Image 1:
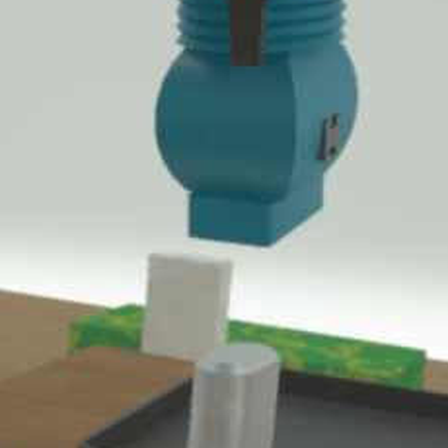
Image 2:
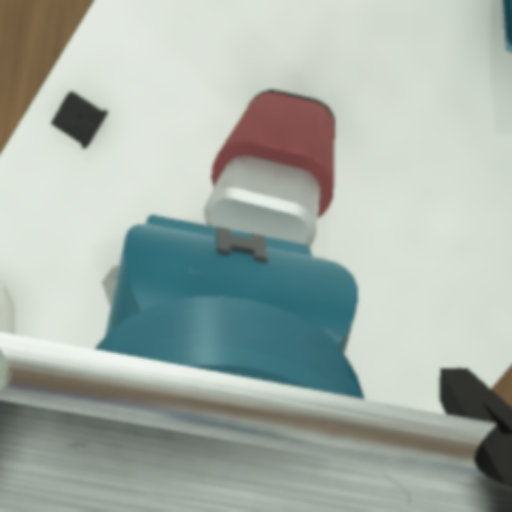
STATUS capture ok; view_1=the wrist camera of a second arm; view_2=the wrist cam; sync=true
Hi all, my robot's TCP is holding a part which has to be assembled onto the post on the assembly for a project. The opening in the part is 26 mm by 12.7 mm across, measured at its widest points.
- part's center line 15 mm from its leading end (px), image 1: (258, 149)
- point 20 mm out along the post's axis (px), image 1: (248, 255)

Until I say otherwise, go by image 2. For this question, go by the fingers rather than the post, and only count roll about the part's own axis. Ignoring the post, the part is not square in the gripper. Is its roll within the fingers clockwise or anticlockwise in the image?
Clockwise
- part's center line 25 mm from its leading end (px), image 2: (221, 353)
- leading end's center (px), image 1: (257, 222)
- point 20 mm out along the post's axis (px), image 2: (247, 262)
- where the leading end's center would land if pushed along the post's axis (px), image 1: (245, 349)
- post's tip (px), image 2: (258, 224)
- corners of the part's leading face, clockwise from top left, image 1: (185, 237), (246, 199), (324, 208), (269, 249)
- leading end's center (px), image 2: (220, 272)
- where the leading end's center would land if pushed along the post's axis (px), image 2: (240, 221)

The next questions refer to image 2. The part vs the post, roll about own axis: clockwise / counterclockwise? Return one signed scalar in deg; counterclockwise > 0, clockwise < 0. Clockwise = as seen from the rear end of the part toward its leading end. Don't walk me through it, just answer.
-0.8

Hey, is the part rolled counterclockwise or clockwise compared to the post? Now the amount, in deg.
clockwise, 0.8°
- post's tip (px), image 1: (239, 352)

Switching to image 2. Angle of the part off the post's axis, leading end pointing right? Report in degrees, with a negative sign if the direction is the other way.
-10.4

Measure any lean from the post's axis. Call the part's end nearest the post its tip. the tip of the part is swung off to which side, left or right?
left

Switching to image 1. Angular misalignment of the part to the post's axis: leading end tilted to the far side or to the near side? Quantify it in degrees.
far side, 9.6°

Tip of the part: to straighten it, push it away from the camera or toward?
Toward
